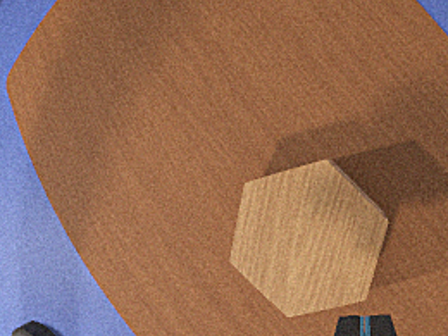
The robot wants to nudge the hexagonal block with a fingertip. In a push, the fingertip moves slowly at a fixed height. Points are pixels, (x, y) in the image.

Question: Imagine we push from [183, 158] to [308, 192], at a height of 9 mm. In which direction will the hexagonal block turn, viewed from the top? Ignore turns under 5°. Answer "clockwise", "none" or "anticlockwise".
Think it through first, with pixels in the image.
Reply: In the image, it goes mostly right.
The center of mass is at [309, 237].
The push's line passes above the center of mass.
Pushing right, above the center of mass, turns it clockwise.
Answer: clockwise
